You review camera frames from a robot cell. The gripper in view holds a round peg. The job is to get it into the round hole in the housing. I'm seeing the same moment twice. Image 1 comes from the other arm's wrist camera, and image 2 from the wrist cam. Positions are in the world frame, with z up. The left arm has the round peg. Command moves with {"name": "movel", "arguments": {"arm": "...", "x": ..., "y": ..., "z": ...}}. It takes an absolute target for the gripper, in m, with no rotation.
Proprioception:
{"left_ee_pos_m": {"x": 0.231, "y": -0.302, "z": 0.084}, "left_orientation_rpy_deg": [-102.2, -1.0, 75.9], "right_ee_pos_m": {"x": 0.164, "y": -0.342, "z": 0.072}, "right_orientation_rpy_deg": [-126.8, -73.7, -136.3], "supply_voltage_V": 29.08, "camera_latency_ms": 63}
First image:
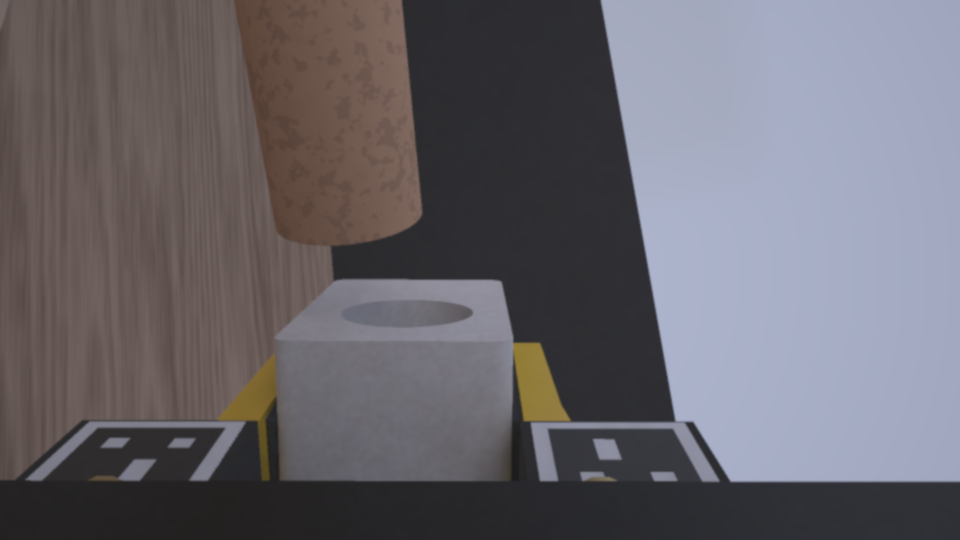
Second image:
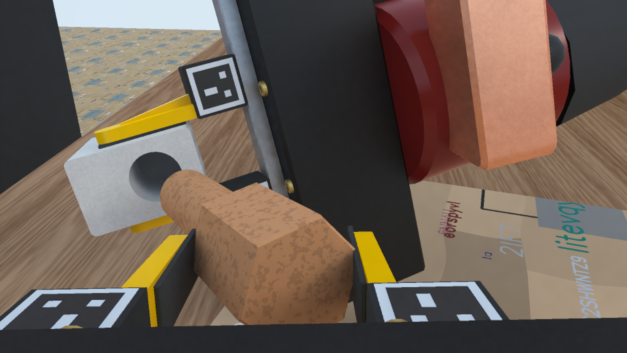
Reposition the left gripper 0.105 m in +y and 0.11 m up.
{"name": "movel", "arguments": {"arm": "left", "x": 0.231, "y": -0.197, "z": 0.194}}
